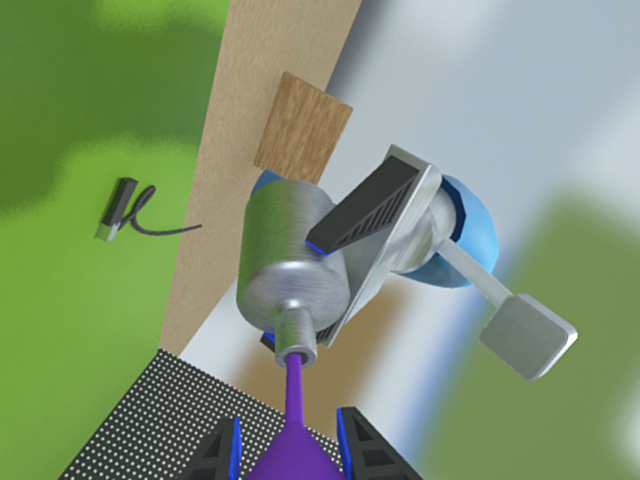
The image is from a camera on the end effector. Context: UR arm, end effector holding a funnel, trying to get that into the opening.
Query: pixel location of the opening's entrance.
(296, 358)
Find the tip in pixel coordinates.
(293, 357)
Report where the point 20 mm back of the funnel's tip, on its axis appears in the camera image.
(293, 411)
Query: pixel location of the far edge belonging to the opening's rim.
(296, 366)
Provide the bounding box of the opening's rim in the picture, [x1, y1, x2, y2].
[283, 351, 309, 366]
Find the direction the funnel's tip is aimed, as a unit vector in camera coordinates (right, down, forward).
[-0.07, -0.66, 0.75]
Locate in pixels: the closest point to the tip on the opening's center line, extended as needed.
(296, 367)
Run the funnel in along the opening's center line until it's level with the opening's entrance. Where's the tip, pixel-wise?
(293, 349)
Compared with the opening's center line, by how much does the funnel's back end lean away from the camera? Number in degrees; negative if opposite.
0
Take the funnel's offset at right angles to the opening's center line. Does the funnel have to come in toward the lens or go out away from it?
out
